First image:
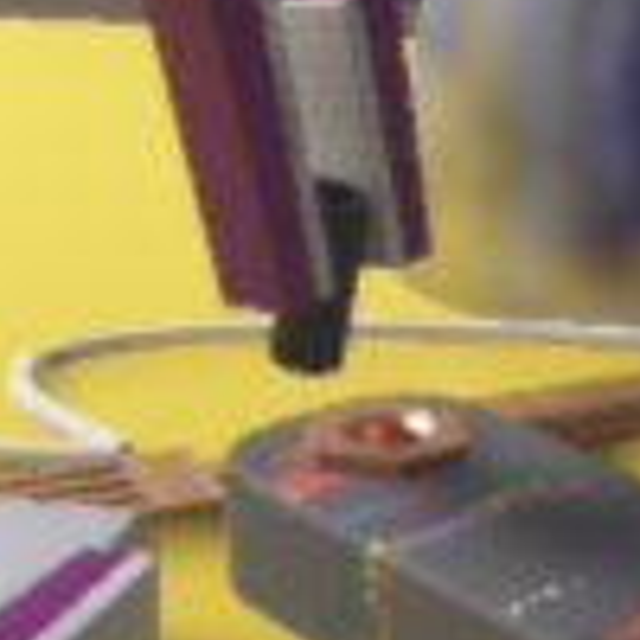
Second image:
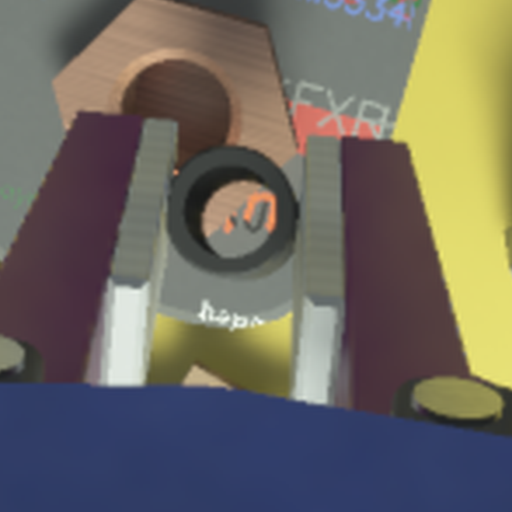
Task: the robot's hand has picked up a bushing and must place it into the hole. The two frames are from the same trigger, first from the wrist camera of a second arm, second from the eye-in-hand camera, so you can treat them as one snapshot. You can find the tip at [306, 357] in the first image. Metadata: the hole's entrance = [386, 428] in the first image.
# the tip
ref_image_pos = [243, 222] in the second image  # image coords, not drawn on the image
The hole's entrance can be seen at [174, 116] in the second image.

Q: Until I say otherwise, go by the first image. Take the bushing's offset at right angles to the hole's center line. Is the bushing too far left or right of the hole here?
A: left
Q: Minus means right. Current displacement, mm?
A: 9 mm
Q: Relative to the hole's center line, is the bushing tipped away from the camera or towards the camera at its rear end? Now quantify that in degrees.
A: Towards, 10.4°
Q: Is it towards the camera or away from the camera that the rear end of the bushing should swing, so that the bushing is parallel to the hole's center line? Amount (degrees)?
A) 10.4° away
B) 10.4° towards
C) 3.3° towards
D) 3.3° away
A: A
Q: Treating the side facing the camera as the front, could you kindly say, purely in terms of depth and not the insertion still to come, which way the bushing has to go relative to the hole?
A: Toward the back
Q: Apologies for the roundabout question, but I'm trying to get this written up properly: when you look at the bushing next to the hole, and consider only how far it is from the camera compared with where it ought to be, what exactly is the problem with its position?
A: It's too close to the camera
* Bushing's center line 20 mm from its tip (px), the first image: [331, 204]
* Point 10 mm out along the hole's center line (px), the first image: [385, 351]
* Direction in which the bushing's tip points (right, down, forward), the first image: [-0.26, 0.81, 0.53]
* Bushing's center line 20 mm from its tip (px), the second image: [230, 211]
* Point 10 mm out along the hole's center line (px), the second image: [158, 137]
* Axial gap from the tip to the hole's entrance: 10 mm
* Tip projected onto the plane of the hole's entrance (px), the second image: [254, 198]
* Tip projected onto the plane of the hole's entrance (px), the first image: [308, 432]
